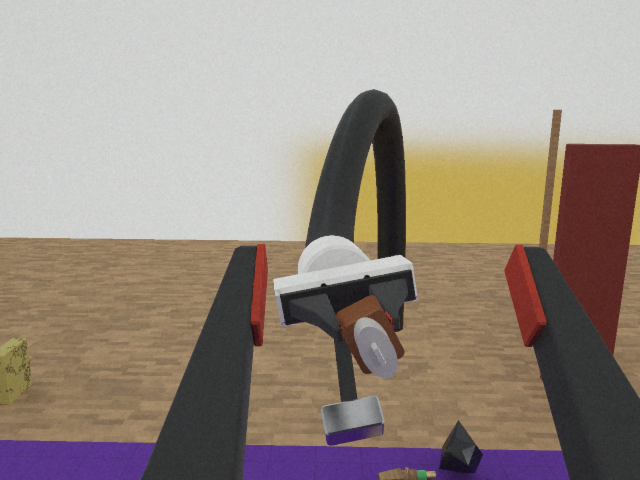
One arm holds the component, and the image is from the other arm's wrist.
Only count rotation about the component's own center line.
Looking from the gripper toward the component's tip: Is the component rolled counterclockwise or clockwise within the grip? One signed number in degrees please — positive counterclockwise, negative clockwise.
-18.1

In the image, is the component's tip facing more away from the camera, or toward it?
toward

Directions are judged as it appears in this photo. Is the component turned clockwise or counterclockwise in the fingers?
counterclockwise
